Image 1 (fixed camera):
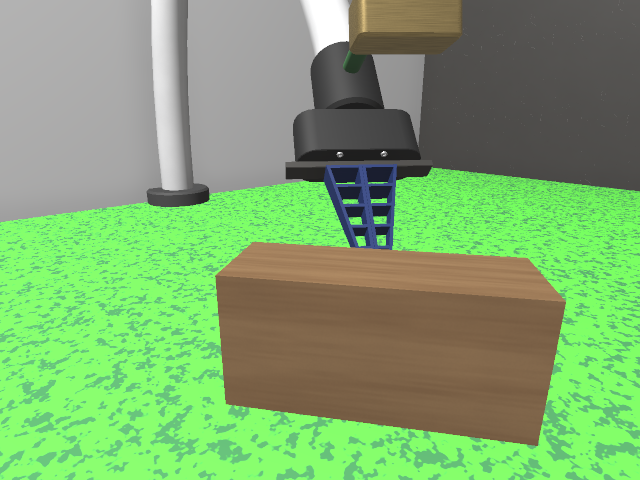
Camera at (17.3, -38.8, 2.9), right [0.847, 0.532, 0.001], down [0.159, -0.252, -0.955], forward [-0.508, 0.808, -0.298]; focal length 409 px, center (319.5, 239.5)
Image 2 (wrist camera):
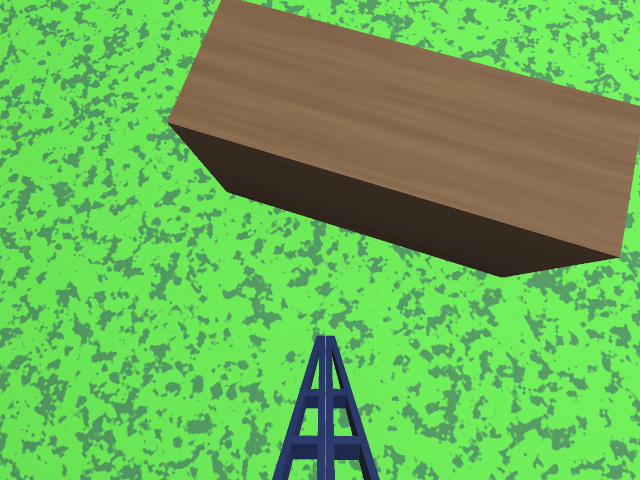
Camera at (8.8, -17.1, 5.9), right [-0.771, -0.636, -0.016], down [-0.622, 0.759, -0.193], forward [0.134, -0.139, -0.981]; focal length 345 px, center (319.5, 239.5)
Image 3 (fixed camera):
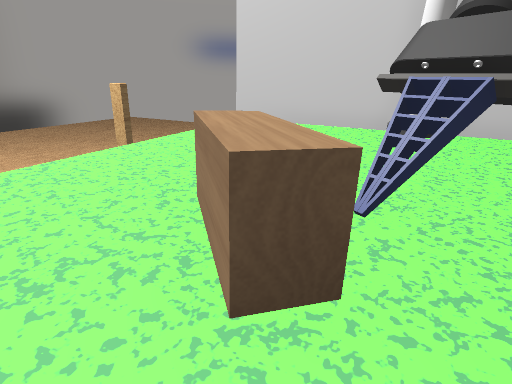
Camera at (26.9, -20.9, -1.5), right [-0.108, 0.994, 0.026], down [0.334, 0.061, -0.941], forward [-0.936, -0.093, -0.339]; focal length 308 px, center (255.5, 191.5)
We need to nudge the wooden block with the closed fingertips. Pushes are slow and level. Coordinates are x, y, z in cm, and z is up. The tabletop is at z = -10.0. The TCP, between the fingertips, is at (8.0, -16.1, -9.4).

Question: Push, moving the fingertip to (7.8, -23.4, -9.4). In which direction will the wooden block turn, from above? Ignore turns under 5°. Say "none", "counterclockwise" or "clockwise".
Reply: counterclockwise
